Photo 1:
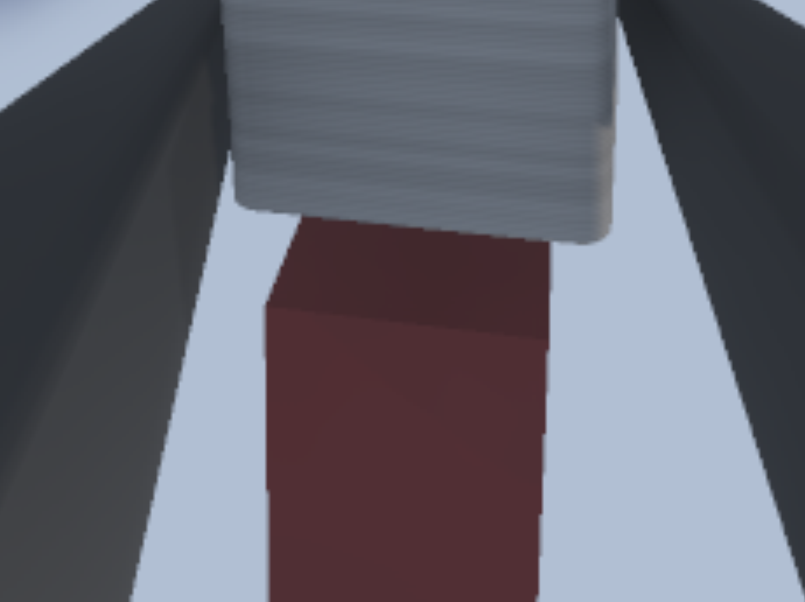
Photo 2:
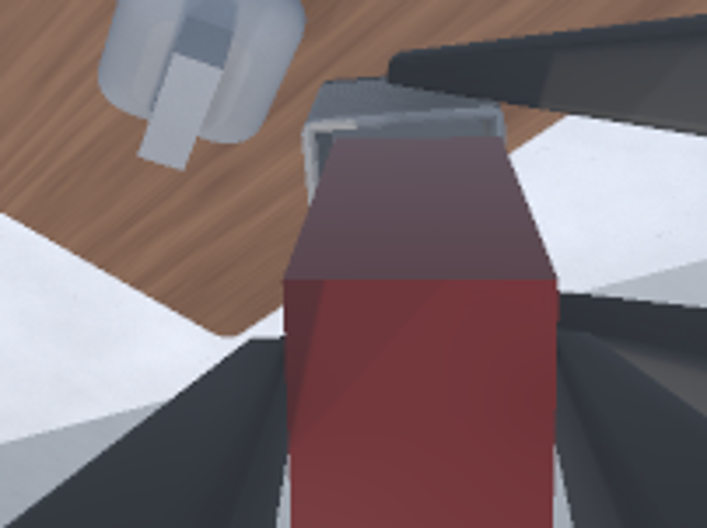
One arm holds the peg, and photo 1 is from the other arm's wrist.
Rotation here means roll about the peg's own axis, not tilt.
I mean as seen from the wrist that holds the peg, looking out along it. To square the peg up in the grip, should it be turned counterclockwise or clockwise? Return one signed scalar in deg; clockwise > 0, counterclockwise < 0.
-0.6

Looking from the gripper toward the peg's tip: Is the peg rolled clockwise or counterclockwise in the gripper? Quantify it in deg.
0.6 degrees clockwise

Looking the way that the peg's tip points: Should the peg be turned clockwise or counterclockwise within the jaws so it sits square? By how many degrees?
0.6 degrees counterclockwise
